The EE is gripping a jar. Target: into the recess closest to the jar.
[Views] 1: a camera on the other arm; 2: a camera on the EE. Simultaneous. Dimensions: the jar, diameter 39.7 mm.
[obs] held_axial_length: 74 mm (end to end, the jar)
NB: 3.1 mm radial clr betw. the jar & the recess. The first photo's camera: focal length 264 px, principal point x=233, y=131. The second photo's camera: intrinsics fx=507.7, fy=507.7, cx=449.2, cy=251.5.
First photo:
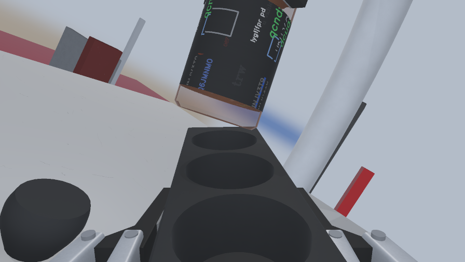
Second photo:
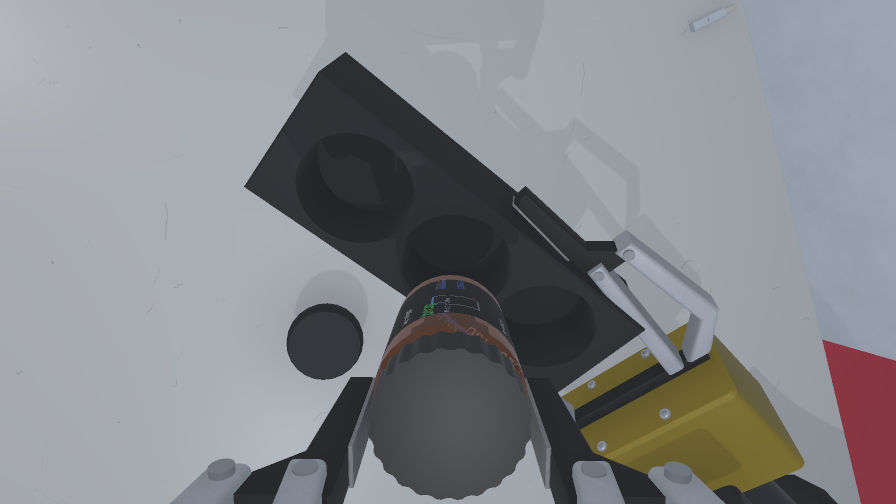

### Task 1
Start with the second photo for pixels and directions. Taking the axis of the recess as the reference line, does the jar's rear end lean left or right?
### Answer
Right

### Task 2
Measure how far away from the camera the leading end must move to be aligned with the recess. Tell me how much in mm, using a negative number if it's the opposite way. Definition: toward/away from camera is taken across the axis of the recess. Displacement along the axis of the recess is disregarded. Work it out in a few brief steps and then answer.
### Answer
The second photo: leading end at x=450, y=325, recess at x=455, y=264
The first photo: leading end at x=215, y=117, recess at x=229, y=167
Let g be the gap along the axis, d the offset away from the second photo's camera, and s the offset to the right in the second photo
s ≈ 0.7 mm
In the second photo it looks 22.9 mm out along the axis: 0.54 g + 0.84 d = 22.9
In the first photo it looks 22.8 mm out along the axis: 0.92 g - 0.25 d - 0.31 s = 22.8
Solving: g = 27.6 mm, d = 9.5 mm
Final answer: -9.5

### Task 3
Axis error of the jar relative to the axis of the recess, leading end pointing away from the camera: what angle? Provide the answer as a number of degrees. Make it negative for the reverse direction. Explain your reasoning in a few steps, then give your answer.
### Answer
If it were straight, the jar would be seen about 40° from end-on
It's seen about 18° from end-on
Its rear end leans 40 - 18 = 22° toward the camera, so its leading end points away from the camera
Final answer: +22
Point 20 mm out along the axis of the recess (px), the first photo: x=229, y=130
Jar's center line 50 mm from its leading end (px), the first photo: x=249, y=13
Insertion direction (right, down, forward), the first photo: [-0.01, 0.96, 0.27]
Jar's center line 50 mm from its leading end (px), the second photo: x=450, y=382
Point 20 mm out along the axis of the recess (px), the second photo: x=452, y=293
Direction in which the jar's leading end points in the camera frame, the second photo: [0.00, -0.17, 0.99]
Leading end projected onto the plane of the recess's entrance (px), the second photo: x=454, y=283
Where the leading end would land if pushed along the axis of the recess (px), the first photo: x=215, y=173
